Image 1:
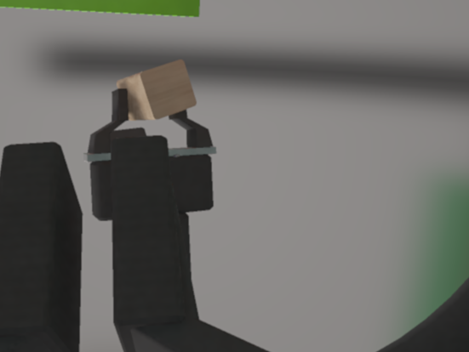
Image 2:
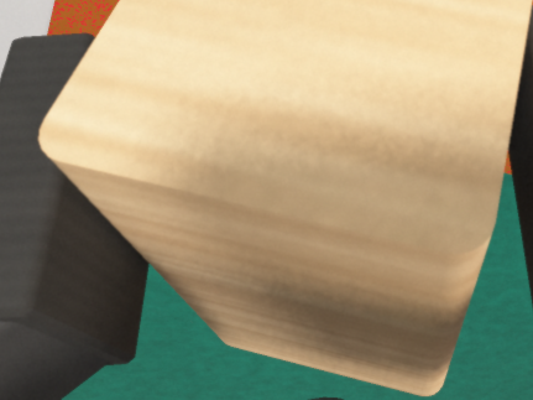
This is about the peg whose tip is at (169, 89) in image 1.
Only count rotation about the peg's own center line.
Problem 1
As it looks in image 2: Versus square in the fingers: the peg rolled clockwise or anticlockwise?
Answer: clockwise
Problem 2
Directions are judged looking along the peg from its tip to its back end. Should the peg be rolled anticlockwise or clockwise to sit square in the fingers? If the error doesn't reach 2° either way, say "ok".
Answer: clockwise
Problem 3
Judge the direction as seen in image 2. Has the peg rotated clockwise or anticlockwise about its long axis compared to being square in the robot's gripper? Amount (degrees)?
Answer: 17° clockwise
